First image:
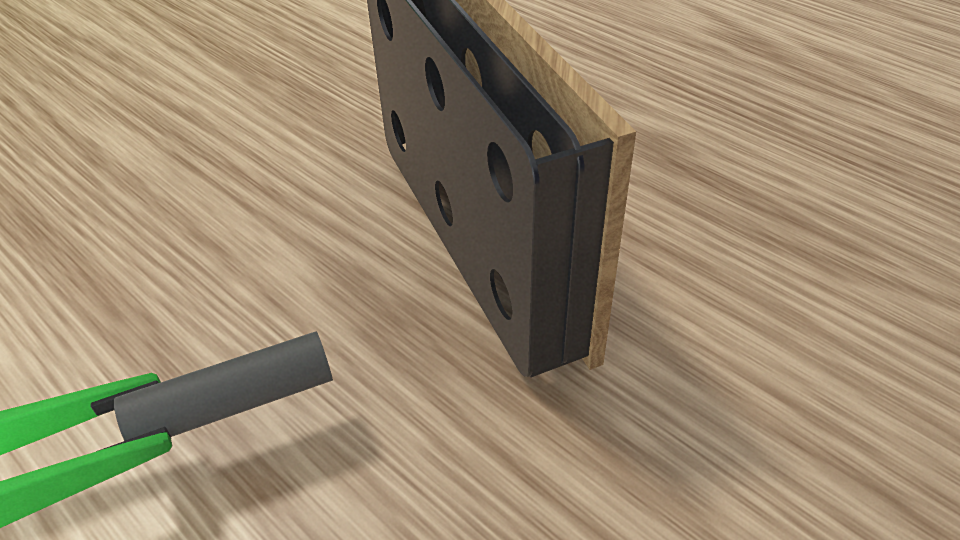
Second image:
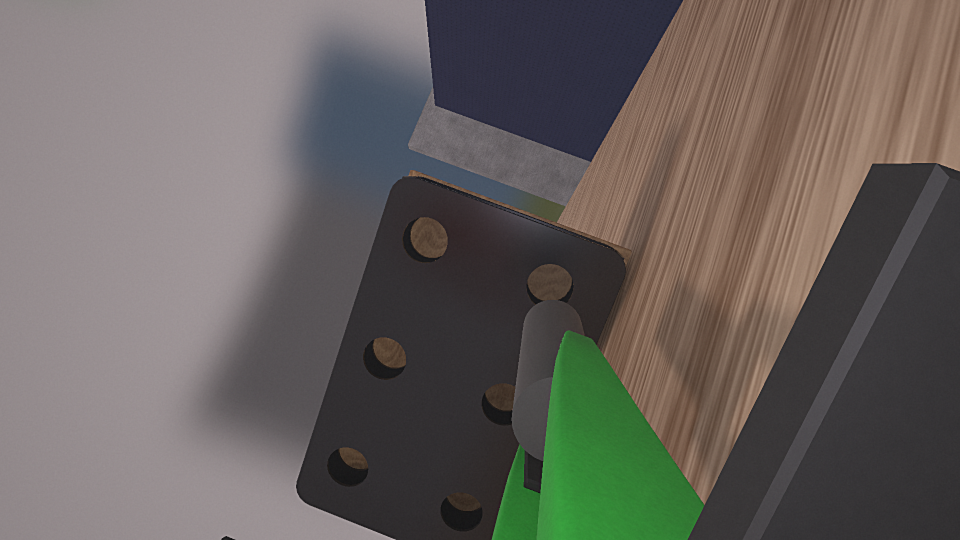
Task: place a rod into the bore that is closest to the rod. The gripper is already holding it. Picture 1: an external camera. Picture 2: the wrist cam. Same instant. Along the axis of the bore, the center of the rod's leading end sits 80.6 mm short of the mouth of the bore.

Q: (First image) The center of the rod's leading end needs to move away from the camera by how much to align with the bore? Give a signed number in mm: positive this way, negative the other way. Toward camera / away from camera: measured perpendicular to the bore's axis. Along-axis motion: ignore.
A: 1
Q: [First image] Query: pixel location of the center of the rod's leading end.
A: [324, 355]
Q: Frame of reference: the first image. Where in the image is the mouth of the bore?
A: [500, 294]
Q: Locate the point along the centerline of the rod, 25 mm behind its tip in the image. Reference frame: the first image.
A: [264, 376]
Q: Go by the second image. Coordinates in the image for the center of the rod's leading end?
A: [552, 328]
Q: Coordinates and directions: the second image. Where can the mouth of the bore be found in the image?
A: [549, 287]
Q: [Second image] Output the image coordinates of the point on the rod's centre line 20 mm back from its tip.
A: [553, 344]
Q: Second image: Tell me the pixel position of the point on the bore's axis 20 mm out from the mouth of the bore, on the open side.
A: [550, 295]
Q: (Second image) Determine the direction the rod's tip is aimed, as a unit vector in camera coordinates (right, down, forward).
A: [0.11, -0.17, 0.98]
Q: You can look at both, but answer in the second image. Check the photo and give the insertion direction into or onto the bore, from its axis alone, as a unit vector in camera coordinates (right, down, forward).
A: [0.11, -0.17, 0.98]
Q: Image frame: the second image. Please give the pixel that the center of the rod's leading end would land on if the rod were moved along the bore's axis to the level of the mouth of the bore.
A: [550, 285]
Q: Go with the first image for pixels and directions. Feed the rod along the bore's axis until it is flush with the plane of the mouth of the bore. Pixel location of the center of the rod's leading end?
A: [501, 295]
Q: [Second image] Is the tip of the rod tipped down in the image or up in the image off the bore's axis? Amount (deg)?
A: 0°
